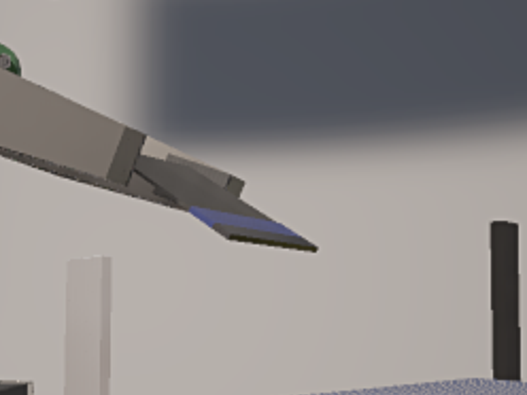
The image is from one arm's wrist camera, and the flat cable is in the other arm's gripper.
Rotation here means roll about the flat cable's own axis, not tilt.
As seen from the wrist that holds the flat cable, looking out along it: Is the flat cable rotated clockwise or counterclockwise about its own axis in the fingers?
Clockwise
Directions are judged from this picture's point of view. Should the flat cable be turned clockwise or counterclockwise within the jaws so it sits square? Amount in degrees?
Clockwise, 7°
